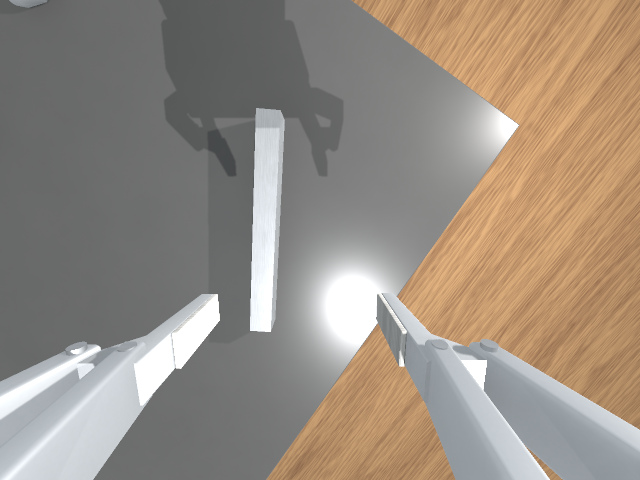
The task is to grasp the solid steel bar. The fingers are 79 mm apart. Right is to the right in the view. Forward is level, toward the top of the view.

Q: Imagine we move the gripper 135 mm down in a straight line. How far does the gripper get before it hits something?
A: About 118 mm
